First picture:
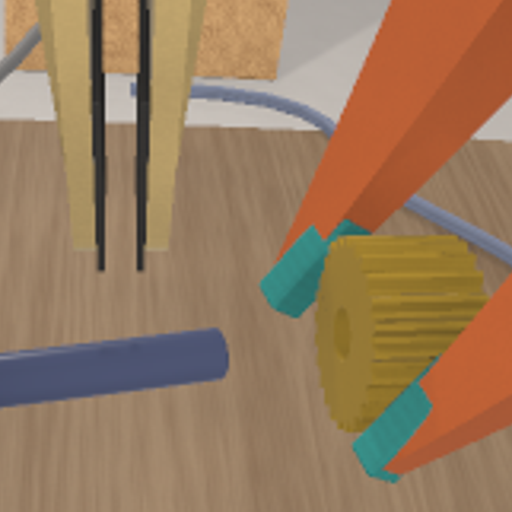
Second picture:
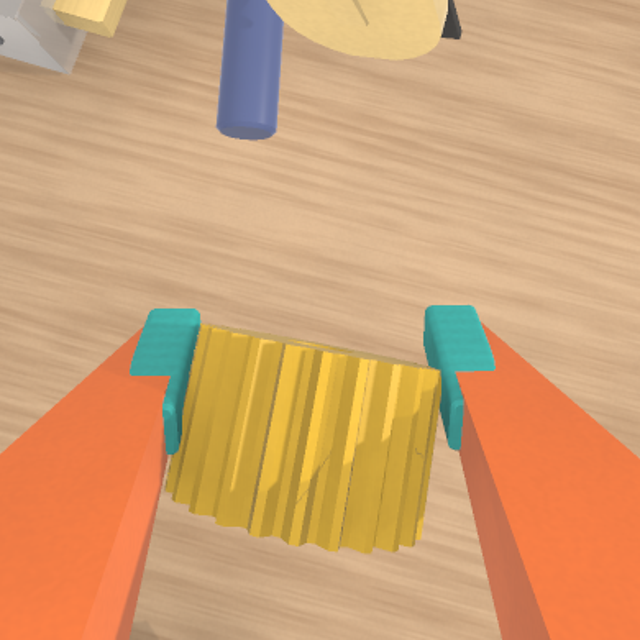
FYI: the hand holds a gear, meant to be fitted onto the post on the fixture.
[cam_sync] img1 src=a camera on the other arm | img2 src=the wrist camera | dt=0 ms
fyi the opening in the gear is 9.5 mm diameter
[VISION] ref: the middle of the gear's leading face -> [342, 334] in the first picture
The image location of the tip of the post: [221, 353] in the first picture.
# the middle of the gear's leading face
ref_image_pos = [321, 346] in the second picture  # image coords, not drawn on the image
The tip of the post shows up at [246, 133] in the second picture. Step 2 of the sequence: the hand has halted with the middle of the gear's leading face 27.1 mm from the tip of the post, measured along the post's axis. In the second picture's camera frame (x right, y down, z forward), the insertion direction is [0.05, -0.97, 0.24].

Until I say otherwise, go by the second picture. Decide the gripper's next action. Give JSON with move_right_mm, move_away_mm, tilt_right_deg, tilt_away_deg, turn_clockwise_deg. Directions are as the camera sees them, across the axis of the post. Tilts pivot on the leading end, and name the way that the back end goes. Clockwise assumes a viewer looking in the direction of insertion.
{"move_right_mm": -12.0, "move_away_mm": -10.7, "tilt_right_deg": 8, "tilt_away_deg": 0, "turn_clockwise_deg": 0}
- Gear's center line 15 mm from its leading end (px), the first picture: [421, 331]
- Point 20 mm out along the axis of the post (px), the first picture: [341, 337]
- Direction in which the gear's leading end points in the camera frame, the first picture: [-0.99, 0.01, -0.12]
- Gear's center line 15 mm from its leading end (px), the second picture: [301, 460]
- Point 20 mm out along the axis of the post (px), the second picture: [234, 286]
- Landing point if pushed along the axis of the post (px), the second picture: [330, 156]
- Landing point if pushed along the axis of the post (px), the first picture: [192, 353]
